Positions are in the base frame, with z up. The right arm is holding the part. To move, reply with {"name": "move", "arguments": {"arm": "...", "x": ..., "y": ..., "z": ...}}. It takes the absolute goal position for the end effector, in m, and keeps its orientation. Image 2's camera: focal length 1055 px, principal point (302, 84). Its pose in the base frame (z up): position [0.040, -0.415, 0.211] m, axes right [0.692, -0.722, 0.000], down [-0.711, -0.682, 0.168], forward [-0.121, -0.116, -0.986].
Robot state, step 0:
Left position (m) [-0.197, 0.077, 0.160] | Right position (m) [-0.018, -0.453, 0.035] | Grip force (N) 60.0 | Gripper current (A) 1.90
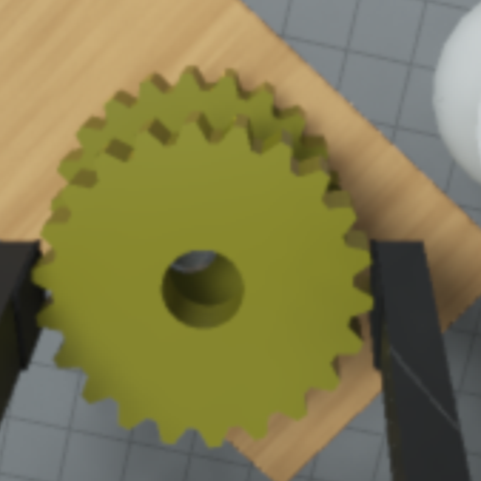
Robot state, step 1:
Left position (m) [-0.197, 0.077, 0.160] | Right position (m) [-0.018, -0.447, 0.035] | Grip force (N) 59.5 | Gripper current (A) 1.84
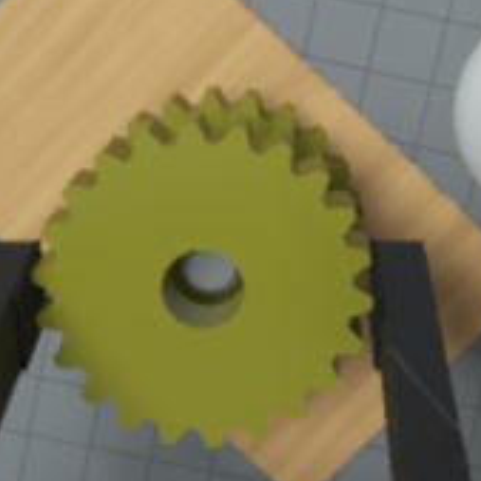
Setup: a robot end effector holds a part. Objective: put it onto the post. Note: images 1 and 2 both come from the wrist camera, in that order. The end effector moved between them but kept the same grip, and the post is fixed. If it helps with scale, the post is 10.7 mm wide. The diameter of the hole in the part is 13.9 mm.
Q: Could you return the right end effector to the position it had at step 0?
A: {"name": "move", "arguments": {"arm": "right", "x": -0.018, "y": -0.453, "z": 0.035}}
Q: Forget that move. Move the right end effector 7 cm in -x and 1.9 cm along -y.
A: {"name": "move", "arguments": {"arm": "right", "x": -0.088, "y": -0.466, "z": 0.035}}
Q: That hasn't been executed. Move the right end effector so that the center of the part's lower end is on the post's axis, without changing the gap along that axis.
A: {"name": "move", "arguments": {"arm": "right", "x": -0.018, "y": -0.448, "z": 0.035}}
